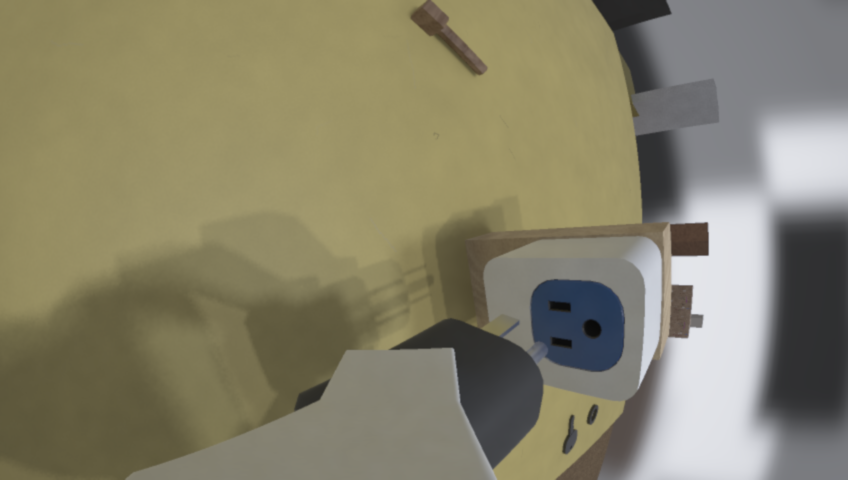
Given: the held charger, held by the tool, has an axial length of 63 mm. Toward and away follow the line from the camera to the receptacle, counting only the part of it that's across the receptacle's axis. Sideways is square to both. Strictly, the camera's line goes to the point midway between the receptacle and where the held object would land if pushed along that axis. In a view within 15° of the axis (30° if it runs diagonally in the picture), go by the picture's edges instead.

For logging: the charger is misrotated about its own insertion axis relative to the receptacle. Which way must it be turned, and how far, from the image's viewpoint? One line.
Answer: counterclockwise 11 degrees
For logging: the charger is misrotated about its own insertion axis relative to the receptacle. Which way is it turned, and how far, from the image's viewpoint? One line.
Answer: clockwise 11 degrees
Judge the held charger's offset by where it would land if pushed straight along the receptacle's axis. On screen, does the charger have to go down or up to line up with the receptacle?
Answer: Down
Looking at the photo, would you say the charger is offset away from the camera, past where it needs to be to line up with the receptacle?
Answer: Yes
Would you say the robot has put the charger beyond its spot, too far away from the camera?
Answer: Yes
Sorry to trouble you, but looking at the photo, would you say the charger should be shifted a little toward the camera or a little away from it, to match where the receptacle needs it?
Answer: toward
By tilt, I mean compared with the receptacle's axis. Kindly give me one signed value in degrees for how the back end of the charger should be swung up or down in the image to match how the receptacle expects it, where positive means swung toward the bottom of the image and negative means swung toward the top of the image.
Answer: -3°
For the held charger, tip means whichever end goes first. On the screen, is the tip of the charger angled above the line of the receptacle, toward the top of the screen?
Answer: Yes
